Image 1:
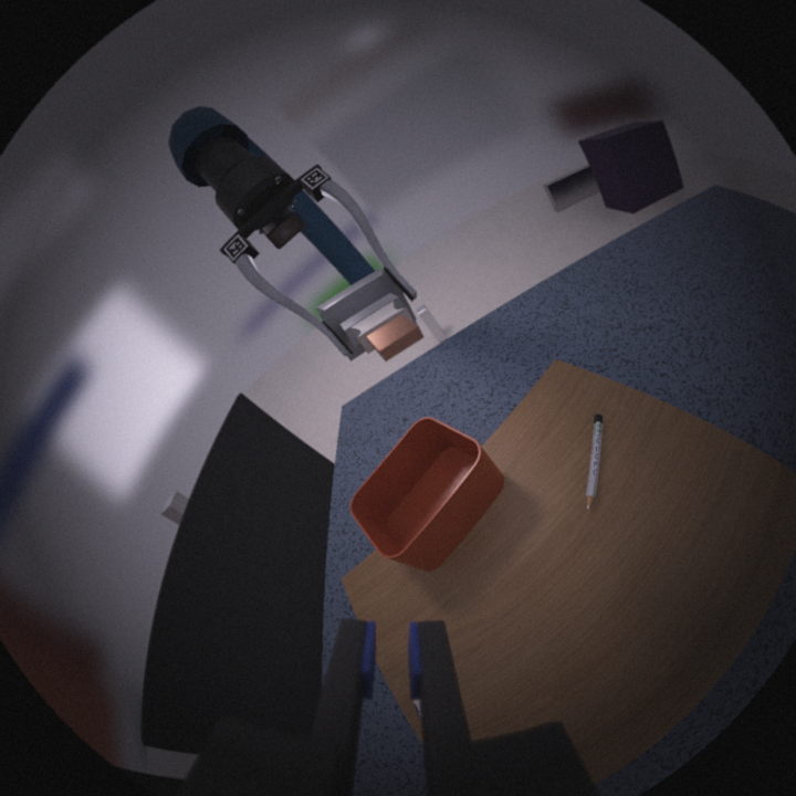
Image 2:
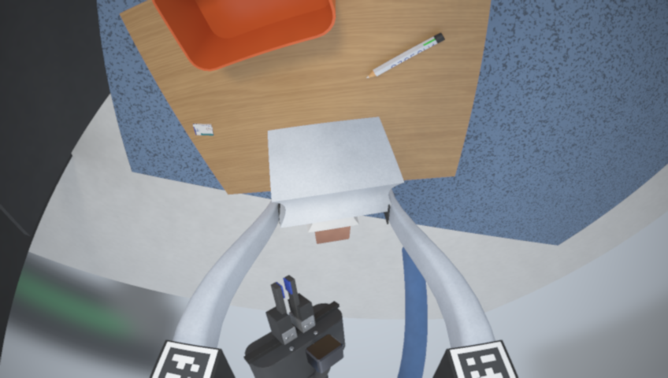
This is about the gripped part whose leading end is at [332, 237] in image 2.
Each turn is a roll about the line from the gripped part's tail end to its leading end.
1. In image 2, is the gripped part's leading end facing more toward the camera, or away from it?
away
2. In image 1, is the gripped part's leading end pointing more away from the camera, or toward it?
toward
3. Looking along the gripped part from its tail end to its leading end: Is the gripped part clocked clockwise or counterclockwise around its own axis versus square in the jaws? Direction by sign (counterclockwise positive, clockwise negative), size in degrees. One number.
10
